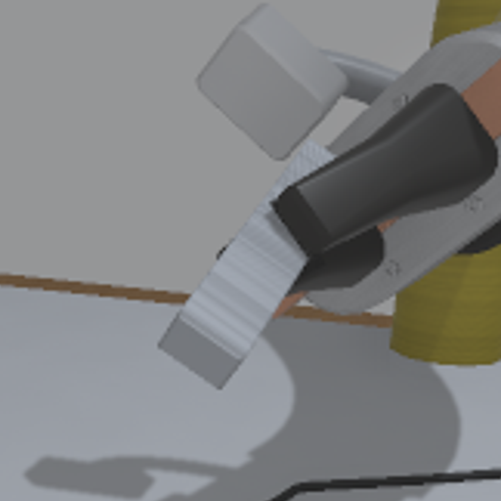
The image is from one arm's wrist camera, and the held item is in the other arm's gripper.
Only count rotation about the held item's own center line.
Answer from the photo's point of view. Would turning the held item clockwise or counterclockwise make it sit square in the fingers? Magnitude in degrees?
clockwise, 11°

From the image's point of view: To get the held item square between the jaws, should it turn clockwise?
yes

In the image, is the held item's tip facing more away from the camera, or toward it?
toward
